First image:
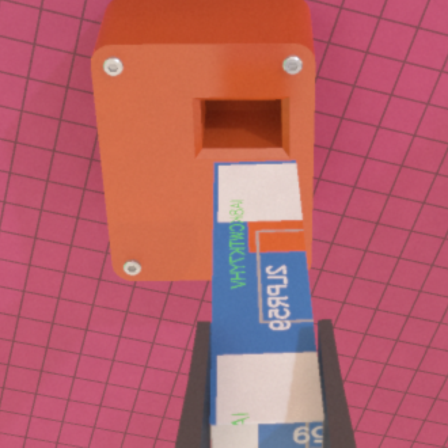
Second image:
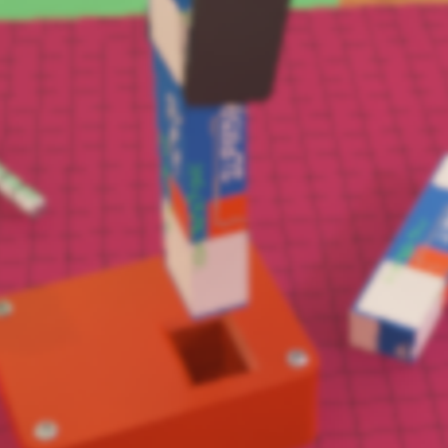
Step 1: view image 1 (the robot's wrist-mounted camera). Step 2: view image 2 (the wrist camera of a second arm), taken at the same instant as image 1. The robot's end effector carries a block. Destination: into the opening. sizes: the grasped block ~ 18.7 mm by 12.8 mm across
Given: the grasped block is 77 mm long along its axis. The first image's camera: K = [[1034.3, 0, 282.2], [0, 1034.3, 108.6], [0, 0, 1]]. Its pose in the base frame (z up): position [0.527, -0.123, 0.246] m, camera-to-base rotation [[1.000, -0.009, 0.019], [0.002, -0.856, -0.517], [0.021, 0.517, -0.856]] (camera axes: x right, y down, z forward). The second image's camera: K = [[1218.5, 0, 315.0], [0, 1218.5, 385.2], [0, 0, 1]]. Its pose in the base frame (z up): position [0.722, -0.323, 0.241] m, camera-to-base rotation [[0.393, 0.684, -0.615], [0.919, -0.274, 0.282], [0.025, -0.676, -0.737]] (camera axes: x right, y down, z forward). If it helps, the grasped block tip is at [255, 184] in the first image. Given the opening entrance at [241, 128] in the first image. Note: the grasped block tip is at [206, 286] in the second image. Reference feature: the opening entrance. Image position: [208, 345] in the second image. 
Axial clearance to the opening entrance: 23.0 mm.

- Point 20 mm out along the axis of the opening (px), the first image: [240, 174]
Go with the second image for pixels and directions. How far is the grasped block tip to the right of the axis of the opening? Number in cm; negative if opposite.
+0.03
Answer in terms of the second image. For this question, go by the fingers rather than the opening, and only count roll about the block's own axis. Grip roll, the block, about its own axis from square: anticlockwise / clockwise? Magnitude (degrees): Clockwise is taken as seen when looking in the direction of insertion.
0°
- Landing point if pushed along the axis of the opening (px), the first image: [255, 130]
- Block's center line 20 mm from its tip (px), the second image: [203, 219]
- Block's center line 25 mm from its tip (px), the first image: [258, 252]
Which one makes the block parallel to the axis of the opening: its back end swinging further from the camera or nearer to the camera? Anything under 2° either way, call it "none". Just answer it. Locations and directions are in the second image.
none
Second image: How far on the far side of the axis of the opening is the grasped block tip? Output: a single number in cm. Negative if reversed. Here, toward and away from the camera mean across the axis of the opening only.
-0.35
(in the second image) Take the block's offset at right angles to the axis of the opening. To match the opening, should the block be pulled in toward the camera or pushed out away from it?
Pushed out
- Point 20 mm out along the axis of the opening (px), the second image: [204, 285]
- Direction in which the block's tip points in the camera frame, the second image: [-0.04, 0.66, 0.75]
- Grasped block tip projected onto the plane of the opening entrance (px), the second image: [210, 356]
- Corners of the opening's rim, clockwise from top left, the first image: [199, 103], [282, 103], [282, 152], [202, 152]
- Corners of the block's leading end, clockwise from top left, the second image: [166, 266], [218, 253], [247, 306], [193, 320]
